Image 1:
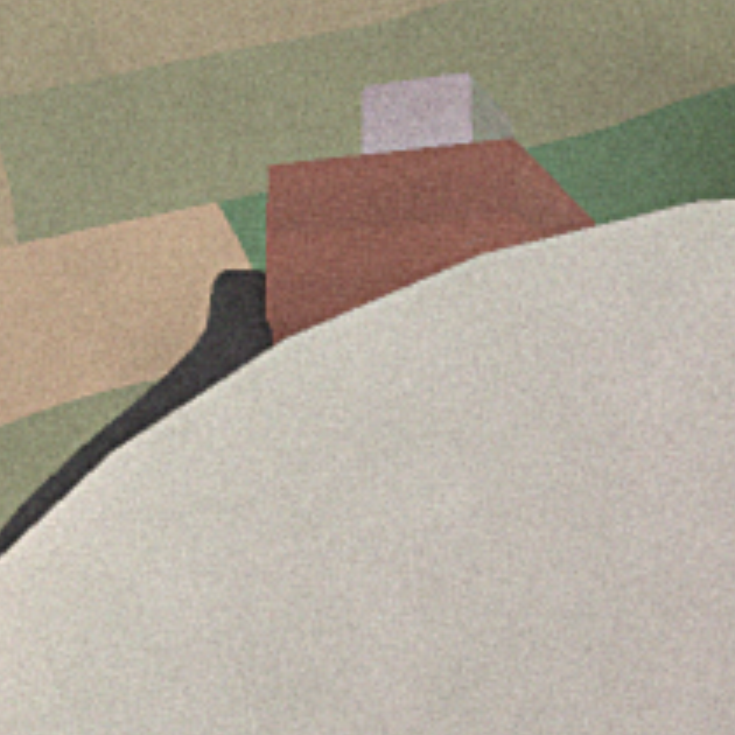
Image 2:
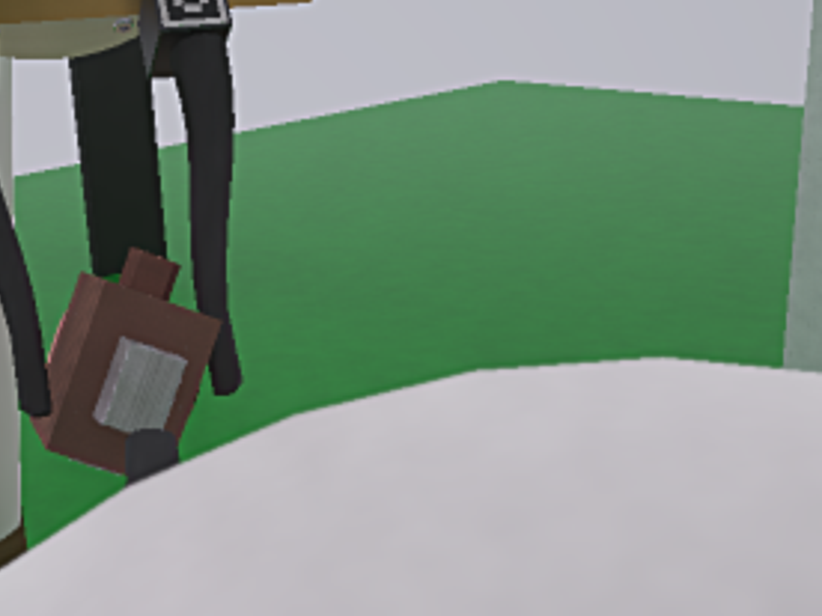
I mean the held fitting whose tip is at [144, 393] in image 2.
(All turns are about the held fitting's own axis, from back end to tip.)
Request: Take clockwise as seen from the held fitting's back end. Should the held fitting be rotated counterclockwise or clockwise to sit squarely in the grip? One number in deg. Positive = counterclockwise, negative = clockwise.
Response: -25
